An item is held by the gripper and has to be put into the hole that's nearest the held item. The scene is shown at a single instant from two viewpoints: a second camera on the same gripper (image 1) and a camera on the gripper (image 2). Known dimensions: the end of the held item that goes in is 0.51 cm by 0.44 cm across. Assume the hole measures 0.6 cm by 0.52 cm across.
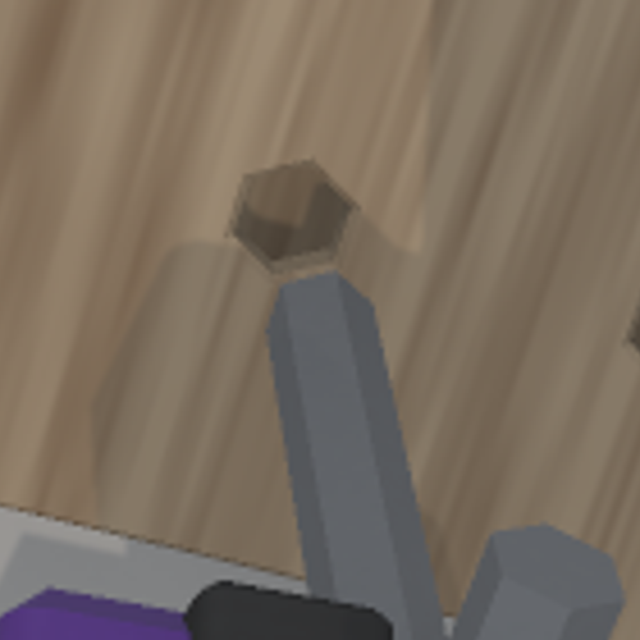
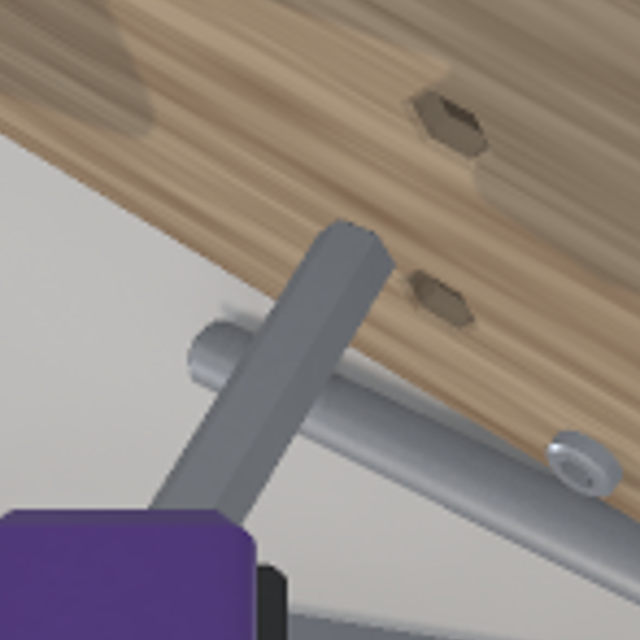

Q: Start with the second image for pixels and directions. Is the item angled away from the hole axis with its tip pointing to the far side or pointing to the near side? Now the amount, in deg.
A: Far side, 8°
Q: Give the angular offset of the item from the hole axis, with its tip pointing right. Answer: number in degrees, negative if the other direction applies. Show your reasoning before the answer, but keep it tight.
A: Tip at (359, 245)
10 mm back along its center line: (282, 371)
If it were straight, that would be at (259, 367)
The difference has a component of 20.7 px right
At about 17.47 px/mm, that's 20.7 / 17.47 = 1.2 mm
Its back end leans asin(1.2 / 10) = 7° that way, so its tip points left
Final answer: -7
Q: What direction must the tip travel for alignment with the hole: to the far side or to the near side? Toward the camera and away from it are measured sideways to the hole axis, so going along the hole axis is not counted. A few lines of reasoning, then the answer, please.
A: The second image: tip at (359, 245), hole at (447, 129)
The first image: tip at (318, 313), hole at (292, 223)
Let g be the gap along the axis, d the offset away from the second image's camera, and s the offset to the right in the second image
s ≈ 0.3 mm
In the second image it looks 8.6 mm out along the axis: 0.87 g + 0.49 d = 8.6
In the first image it looks 4.3 mm out along the axis: 0.32 g - 0.68 d + 0.66 s = 4.3
Solving: g = 10.5 mm, d = -1.1 mm
Final answer: Far side
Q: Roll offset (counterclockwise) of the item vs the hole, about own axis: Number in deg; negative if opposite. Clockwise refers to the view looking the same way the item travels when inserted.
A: 1
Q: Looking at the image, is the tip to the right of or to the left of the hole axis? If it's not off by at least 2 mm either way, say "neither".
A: neither
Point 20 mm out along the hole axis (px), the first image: (316, 369)
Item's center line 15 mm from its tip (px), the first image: (353, 492)
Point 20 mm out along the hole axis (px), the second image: (255, 363)
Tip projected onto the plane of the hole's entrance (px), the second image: (457, 126)
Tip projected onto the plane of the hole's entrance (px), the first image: (305, 240)
